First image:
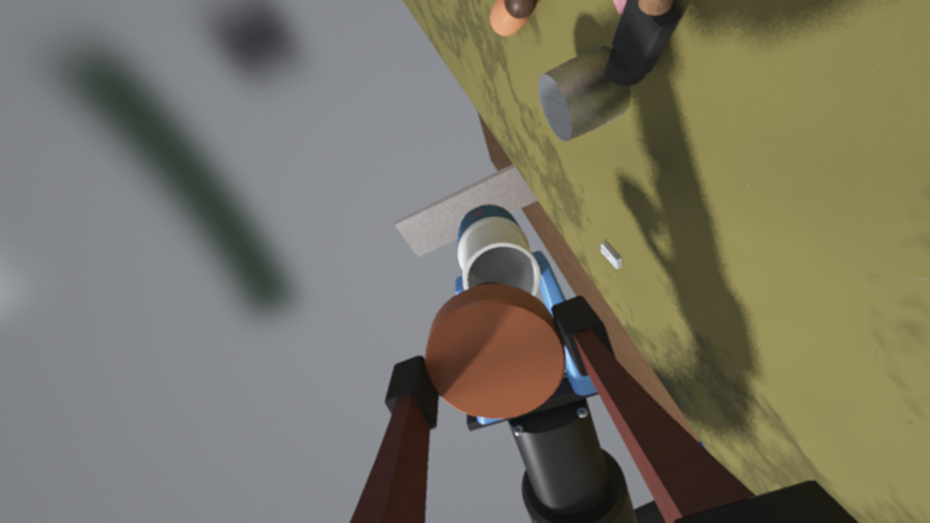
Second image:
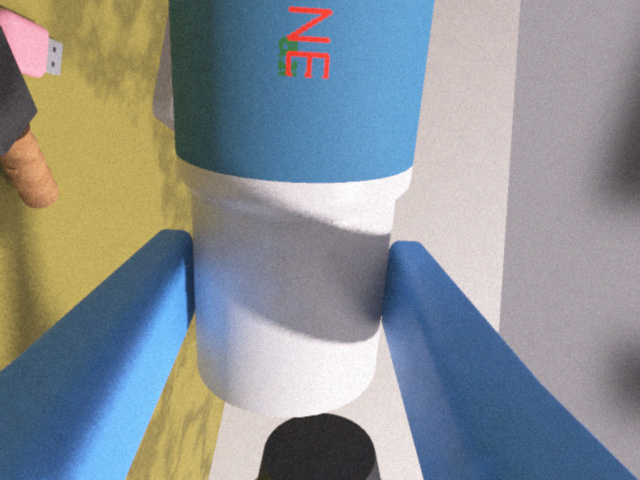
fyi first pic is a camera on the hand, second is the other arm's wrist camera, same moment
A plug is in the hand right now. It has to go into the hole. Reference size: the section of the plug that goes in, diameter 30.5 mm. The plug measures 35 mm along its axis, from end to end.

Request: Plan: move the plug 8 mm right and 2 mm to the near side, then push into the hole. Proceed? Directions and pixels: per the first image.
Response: Not yet. Swing the plug's back end 3 degrees right, pivoting on its leading end. Then make that move, and slide it straight in.
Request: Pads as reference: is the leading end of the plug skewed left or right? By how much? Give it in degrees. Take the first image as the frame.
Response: 3 degrees right
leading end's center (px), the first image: [490, 310]
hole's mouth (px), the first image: [502, 279]
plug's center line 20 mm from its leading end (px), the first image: [493, 338]
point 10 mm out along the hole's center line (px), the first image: [504, 288]
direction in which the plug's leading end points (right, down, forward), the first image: [0.04, -0.33, 0.94]
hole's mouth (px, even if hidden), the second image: [287, 357]
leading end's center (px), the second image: [319, 450]
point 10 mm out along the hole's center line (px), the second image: [285, 398]
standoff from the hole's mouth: 22 mm
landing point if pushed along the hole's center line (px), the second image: [326, 362]
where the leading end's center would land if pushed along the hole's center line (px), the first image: [486, 287]
